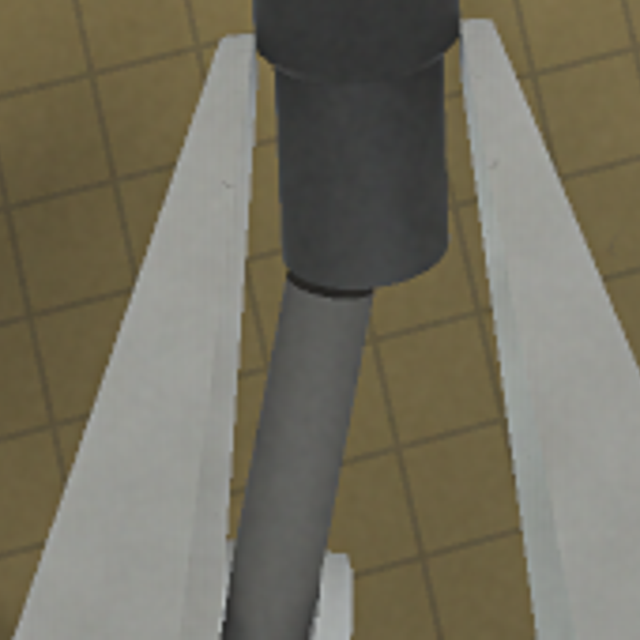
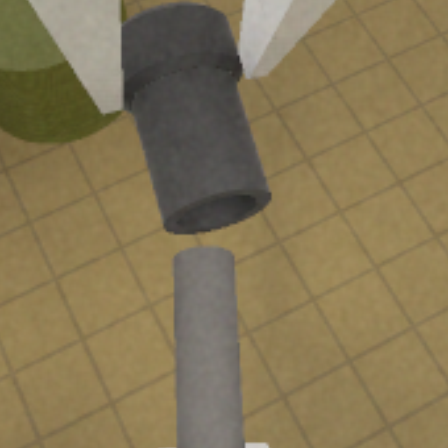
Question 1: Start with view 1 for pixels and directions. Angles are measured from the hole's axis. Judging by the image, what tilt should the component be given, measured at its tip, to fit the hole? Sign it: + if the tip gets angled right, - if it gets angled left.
-13°
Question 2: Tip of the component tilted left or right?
Right
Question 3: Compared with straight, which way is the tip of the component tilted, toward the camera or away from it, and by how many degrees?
Away from the camera, 8°
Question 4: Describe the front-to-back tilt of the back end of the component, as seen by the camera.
Leaning toward the camera
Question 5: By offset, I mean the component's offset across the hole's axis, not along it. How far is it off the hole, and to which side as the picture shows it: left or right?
3.0 mm to the left
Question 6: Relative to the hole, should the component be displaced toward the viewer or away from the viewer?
Toward the viewer
